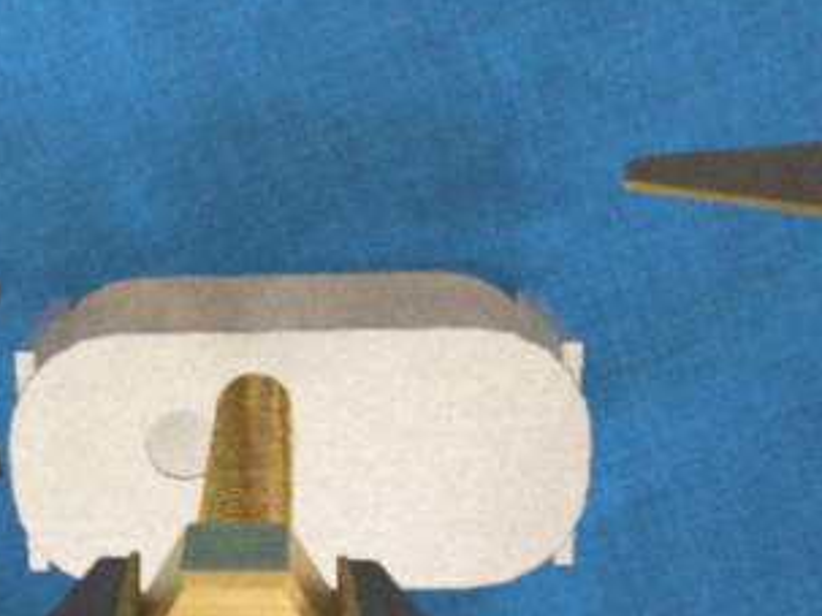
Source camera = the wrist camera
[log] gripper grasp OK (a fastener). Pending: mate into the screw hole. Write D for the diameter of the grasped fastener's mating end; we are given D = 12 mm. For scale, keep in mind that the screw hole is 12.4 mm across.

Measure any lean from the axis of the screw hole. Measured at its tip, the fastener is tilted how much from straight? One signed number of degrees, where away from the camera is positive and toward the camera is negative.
-3°
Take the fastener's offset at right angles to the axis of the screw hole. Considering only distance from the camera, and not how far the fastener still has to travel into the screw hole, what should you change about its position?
Move it farther from the camera
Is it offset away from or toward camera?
Toward
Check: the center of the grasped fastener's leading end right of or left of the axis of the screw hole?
Right
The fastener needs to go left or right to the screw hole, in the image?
Left
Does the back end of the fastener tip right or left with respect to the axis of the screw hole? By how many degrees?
1° left
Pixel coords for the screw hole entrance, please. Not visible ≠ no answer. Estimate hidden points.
[183, 445]
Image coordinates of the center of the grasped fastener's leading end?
[254, 407]
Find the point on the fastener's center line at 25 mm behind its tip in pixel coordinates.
[249, 476]
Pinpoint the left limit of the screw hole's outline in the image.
[146, 441]
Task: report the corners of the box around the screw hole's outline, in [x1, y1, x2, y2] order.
[146, 410, 220, 480]
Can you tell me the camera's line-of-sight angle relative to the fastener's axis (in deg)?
21
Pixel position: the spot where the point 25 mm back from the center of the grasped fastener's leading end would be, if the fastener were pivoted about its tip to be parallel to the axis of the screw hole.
[253, 468]
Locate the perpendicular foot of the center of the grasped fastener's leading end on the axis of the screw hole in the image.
[177, 478]
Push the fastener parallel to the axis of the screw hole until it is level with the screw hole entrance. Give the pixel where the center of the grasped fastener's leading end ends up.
[255, 379]
